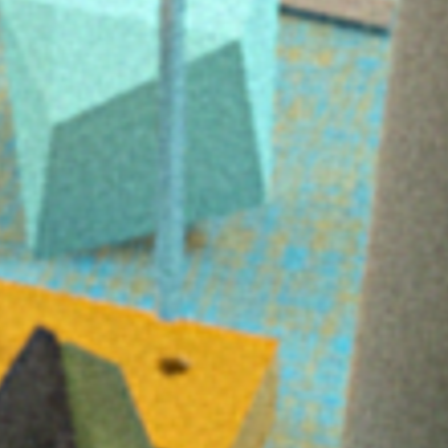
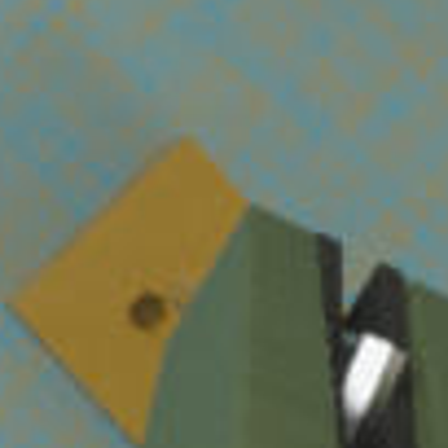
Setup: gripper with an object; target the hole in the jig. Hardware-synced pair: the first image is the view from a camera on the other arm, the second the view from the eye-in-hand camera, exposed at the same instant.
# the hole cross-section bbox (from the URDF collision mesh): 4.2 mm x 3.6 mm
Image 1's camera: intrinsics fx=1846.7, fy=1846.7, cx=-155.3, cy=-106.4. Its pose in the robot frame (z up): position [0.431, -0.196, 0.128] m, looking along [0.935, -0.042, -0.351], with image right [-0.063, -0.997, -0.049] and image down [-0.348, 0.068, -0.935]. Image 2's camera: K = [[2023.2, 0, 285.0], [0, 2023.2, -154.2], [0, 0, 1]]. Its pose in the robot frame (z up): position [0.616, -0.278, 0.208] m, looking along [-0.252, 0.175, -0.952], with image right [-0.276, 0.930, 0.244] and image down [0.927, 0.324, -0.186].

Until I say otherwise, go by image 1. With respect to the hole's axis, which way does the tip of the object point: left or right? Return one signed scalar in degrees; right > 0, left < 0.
0

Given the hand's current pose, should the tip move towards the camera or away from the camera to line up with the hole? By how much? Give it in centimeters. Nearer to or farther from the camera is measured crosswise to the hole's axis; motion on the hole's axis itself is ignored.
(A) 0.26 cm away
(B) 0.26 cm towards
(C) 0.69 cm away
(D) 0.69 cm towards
A

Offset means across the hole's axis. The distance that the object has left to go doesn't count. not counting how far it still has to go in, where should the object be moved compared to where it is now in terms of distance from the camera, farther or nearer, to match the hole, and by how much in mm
farther, 2.6 mm

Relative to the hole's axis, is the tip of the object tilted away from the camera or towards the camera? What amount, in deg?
towards, 3°

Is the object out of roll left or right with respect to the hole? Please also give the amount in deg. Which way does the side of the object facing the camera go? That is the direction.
Can't tell exactly from this view: probably between 4° left and 28° right. A closer look or another angle would help.
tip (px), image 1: [168, 316]
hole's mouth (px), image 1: [172, 364]
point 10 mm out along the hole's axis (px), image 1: [173, 291]
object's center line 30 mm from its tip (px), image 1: [171, 74]
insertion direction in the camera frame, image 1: [0.05, 0.93, 0.35]
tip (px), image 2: [182, 294]
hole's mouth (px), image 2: [148, 311]
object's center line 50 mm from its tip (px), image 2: [297, 339]
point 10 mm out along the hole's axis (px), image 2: [167, 315]
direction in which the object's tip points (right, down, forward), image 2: [-0.22, 0.15, 0.96]
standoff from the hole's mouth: 0.83 cm
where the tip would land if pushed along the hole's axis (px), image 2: [166, 292]
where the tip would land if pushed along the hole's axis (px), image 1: [167, 377]

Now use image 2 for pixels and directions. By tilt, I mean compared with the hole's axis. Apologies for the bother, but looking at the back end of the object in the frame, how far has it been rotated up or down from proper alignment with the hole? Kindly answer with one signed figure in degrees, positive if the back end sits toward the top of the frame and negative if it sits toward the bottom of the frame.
-2°

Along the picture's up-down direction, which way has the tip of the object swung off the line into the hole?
Upward
